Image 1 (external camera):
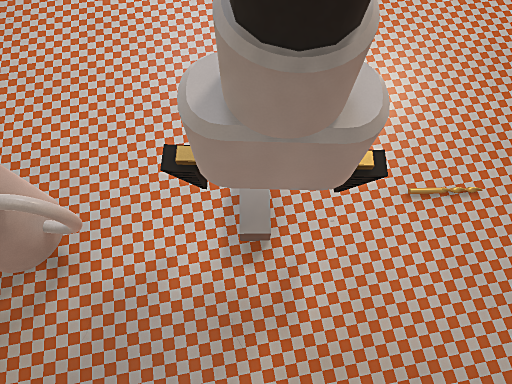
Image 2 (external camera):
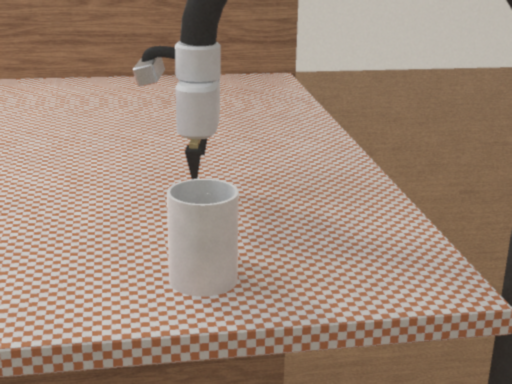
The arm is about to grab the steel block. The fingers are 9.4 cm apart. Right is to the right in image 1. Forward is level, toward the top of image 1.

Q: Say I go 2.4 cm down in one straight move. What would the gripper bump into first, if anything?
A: Nothing
